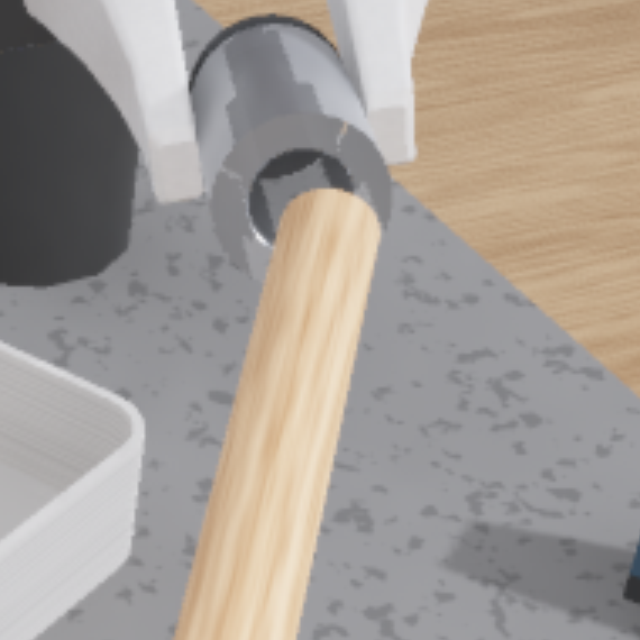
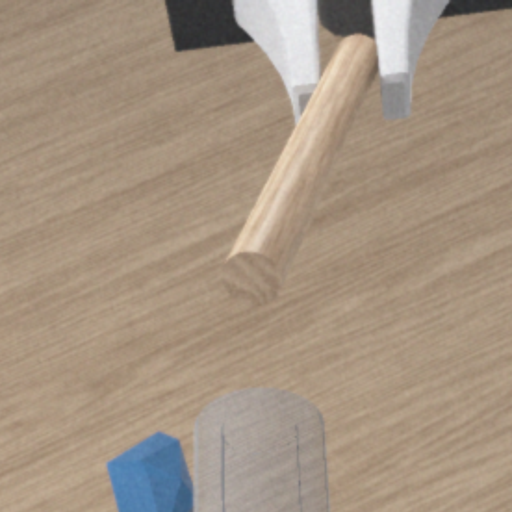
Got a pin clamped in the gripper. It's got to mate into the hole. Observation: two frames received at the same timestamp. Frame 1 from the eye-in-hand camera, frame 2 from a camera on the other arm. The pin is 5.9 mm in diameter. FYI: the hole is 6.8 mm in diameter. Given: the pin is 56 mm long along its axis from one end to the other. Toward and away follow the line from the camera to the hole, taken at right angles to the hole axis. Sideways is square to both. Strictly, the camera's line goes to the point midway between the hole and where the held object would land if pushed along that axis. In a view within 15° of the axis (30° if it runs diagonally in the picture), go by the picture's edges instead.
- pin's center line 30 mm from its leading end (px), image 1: [248, 582]
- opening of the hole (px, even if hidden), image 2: [259, 428]
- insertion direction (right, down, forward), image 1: [0.00, -0.50, 0.86]
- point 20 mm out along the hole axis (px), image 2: [254, 268]
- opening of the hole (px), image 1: [301, 202]
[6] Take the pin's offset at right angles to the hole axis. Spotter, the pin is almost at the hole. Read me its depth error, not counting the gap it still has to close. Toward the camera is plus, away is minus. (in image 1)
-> +3.1 mm
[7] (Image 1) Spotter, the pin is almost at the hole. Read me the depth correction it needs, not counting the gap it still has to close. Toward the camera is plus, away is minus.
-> -3.1 mm
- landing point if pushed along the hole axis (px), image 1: [303, 152]
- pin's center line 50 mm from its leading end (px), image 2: [349, 75]
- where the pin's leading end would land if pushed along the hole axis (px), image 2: [255, 406]
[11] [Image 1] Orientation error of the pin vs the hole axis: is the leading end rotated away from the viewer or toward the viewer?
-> toward
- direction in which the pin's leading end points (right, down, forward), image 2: [-0.27, 0.62, -0.73]
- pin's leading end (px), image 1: [329, 231]
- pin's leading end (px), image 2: [251, 279]
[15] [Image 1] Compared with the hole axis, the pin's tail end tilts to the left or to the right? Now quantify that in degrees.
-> left, 18 degrees
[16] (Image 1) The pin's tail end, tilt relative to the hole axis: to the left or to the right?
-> left
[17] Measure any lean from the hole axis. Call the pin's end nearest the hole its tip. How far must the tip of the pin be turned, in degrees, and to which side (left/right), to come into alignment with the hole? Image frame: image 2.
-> 15 degrees, right
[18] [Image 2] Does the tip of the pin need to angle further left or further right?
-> Further right
